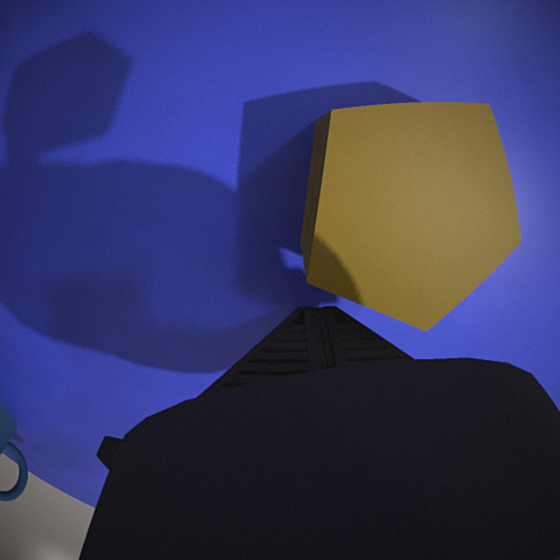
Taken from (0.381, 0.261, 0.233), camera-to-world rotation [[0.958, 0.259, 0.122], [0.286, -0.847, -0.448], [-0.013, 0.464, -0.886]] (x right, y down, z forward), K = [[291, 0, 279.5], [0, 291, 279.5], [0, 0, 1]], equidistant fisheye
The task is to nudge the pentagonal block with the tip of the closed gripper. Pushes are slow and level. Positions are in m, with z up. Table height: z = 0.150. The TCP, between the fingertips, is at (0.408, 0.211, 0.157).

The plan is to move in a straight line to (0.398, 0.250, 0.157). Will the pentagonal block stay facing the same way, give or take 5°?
No.

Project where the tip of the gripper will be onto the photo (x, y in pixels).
(331, 196)

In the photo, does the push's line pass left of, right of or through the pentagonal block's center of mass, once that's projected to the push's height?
Left of it
